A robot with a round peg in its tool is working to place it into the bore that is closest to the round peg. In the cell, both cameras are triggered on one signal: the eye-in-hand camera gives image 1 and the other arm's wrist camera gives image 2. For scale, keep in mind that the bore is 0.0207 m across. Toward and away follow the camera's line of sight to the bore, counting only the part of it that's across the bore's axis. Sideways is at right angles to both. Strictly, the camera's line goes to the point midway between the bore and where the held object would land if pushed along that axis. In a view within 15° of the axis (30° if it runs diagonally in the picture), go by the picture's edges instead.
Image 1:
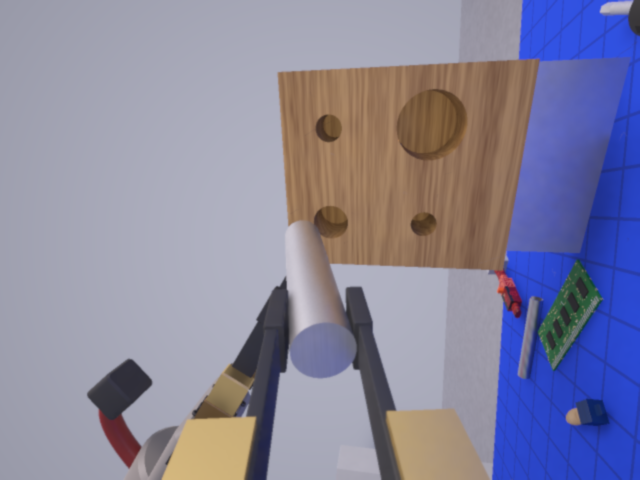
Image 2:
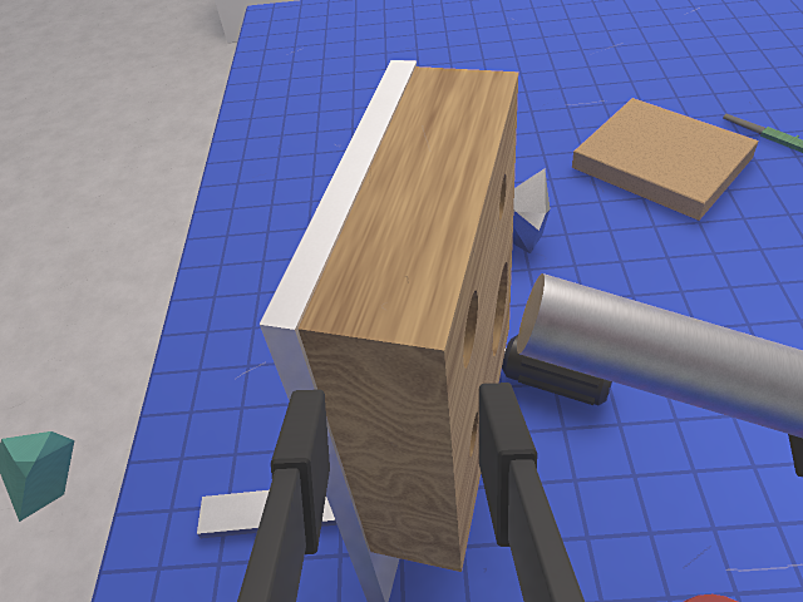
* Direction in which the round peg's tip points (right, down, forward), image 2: [-0.96, -0.28, 0.01]

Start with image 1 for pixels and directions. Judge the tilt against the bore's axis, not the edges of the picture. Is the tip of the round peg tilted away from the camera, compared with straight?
Yes

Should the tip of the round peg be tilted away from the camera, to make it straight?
No
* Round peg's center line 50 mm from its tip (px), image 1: (309, 275)
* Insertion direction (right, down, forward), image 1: [0.16, -0.37, 0.92]
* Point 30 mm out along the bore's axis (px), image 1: (323, 241)

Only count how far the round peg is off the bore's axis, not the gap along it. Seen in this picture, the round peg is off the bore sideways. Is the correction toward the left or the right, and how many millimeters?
Toward the right, 10.9 mm
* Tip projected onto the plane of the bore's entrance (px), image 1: (307, 228)
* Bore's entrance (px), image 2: (470, 329)

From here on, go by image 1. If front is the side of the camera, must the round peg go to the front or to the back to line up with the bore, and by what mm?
To the front, 9.9 mm.

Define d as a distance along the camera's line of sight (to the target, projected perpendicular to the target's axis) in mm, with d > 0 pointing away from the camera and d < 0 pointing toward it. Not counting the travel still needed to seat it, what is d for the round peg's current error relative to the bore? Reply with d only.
9.9
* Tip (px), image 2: (530, 313)

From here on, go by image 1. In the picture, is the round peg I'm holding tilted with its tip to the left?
Yes

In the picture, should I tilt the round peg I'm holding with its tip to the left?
No
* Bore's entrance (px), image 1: (330, 222)
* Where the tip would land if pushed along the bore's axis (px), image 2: (466, 305)
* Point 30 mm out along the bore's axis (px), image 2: (588, 345)
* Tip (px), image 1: (302, 237)
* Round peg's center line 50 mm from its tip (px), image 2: (732, 373)
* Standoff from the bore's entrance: 15.4 mm
